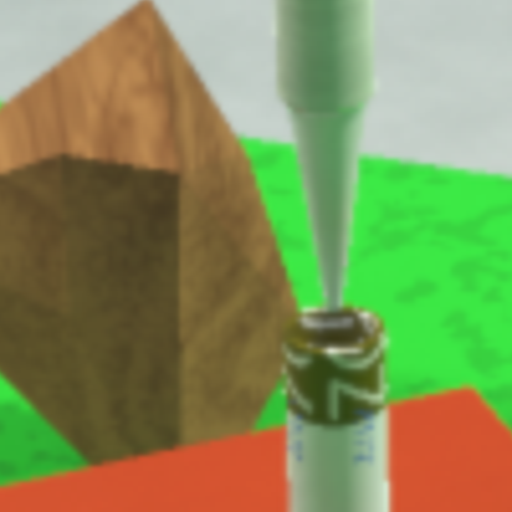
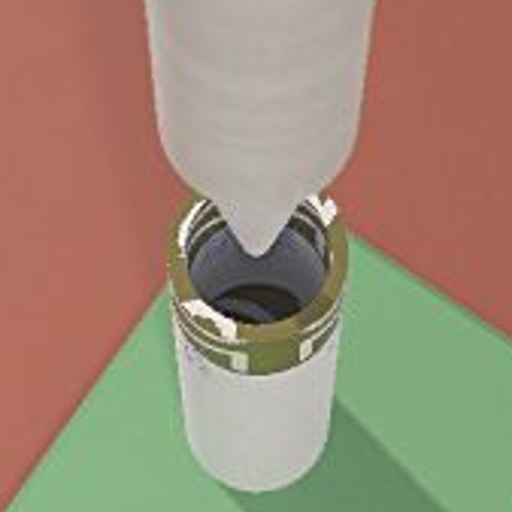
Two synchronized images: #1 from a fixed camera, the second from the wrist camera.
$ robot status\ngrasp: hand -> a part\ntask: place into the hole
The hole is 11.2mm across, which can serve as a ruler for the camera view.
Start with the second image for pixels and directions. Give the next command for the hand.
It's lined up and straight, so push it straight in.
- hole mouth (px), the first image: x=334, y=328
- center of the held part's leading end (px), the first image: x=334, y=307
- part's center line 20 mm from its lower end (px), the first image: x=329, y=177
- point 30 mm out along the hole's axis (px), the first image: x=329, y=132
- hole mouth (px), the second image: x=257, y=252
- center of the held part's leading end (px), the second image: x=256, y=241
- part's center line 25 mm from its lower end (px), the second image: x=257, y=147
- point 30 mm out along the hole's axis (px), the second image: x=258, y=135
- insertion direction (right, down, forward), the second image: [0.00, 0.38, 0.92]
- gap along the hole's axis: 3.2 mm
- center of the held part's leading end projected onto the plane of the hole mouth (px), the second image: x=256, y=252
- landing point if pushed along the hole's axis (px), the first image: x=334, y=328
